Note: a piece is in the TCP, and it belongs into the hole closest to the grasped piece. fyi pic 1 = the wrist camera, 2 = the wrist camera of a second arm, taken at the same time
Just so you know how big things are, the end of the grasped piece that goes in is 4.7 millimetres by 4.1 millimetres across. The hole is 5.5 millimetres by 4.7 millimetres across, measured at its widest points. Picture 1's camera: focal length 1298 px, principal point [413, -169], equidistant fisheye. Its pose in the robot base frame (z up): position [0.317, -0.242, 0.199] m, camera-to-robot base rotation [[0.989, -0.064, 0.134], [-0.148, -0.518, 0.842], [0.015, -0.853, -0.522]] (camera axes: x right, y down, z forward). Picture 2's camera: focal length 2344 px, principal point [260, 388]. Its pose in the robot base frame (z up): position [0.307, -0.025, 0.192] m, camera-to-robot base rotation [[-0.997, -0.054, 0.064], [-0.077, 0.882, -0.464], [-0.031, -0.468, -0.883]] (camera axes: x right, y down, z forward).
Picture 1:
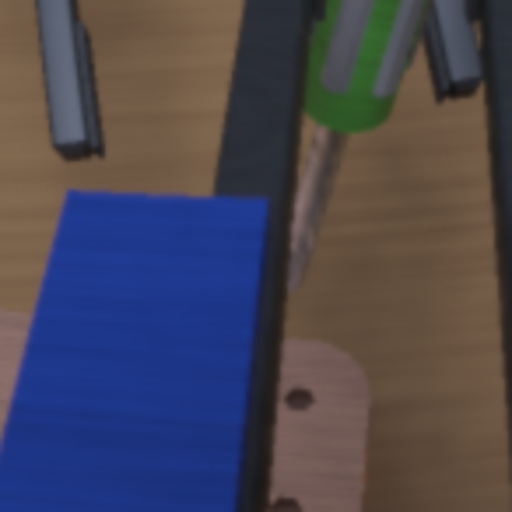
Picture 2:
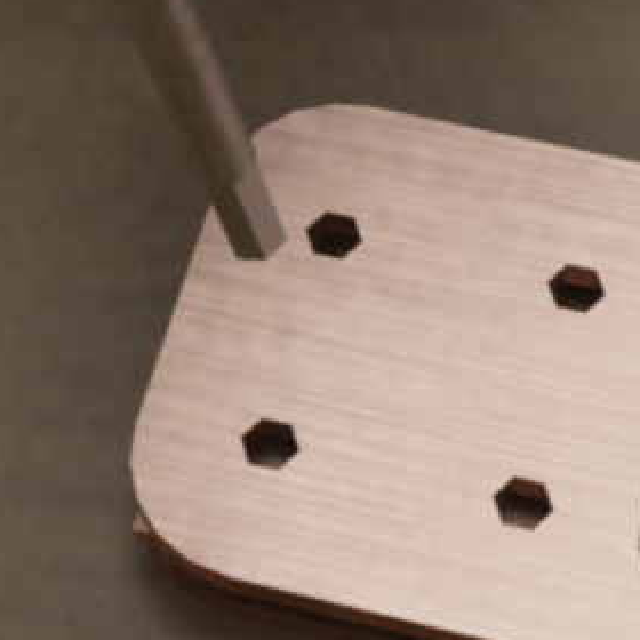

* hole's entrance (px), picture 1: [299, 399]
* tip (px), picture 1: [288, 280]
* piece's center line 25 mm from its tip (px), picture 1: [319, 174]
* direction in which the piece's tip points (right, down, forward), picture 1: [-0.24, 0.82, 0.52]
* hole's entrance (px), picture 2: [270, 444]
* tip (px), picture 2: [258, 240]
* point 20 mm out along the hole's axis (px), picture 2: [263, 332]
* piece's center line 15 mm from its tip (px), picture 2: [205, 117]
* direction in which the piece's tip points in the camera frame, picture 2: [0.24, 0.51, 0.82]
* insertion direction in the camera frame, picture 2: [0.03, 0.47, 0.88]
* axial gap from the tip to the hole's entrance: 34 mm
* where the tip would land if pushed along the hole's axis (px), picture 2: [270, 441]
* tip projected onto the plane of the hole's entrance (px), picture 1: [299, 400]
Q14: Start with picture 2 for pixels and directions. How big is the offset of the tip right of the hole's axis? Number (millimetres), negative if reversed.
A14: 0
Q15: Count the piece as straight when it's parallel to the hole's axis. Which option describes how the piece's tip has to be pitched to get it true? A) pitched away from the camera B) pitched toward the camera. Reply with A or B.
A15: A
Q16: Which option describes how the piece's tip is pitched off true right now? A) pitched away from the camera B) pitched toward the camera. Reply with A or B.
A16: B
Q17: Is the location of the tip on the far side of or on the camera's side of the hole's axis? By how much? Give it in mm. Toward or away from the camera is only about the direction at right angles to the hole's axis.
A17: 0 mm
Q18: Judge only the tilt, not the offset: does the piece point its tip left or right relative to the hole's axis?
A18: right
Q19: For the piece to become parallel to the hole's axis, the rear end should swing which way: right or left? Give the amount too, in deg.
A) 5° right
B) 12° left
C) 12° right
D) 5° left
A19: C
